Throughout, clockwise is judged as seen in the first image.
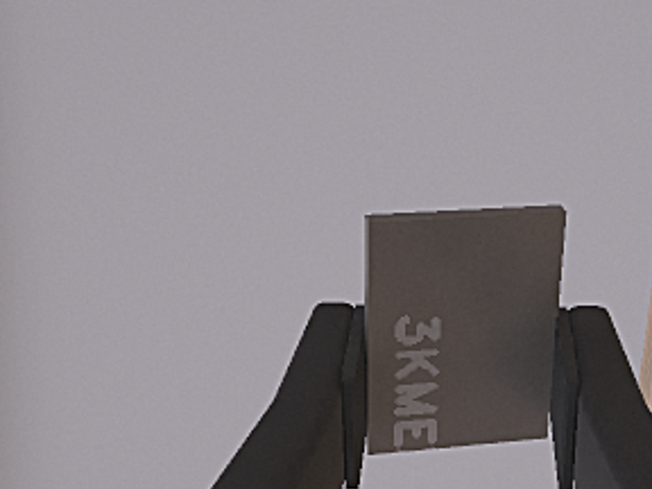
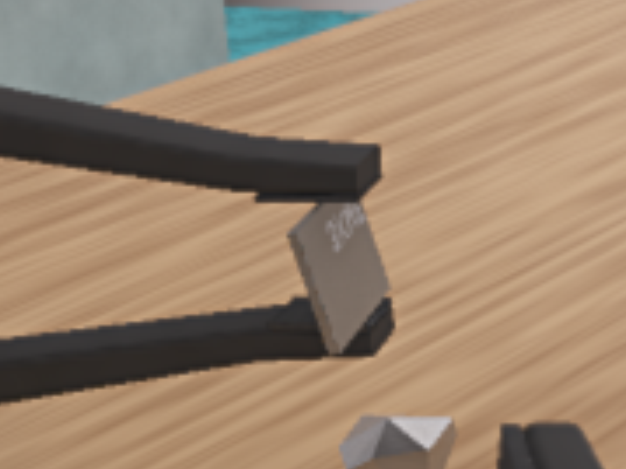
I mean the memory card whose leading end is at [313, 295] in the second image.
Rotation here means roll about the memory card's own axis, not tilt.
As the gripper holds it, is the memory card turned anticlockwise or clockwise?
Anticlockwise
